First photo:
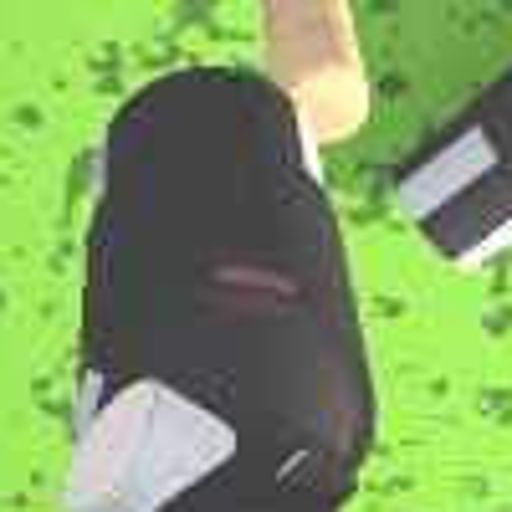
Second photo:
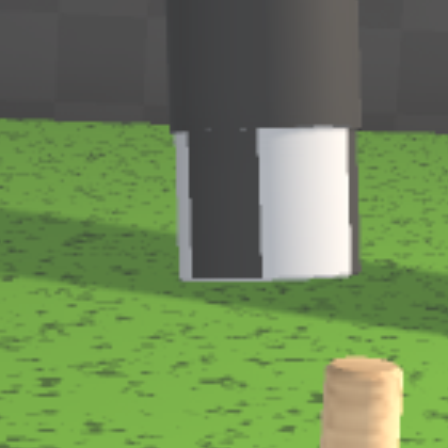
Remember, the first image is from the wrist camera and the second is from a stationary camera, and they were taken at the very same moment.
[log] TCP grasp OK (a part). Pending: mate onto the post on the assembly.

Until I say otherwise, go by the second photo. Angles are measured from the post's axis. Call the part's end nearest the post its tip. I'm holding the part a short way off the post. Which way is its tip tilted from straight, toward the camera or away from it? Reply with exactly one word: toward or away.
toward
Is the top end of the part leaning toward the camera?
No
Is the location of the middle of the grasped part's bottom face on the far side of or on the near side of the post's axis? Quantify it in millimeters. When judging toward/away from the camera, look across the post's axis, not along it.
Near side, 3.5 mm
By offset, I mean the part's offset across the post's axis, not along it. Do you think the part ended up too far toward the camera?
Yes
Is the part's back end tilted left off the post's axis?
Yes
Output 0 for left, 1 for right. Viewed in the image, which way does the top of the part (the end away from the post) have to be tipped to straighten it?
1
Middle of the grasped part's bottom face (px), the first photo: (208, 168)
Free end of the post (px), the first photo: (323, 109)
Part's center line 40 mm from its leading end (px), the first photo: (226, 441)
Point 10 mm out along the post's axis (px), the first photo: (336, 175)
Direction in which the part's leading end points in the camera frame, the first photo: [0.00, -0.55, 0.83]
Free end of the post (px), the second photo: (364, 364)
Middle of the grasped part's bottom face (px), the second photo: (270, 277)
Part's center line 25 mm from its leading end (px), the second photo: (262, 31)
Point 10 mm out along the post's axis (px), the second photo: (370, 269)
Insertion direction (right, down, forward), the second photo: [-0.06, 0.99, 0.14]
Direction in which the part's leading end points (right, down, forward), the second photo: [0.03, 1.00, 0.00]
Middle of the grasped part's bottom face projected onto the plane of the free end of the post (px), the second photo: (265, 366)
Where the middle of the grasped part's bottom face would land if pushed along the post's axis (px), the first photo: (201, 107)
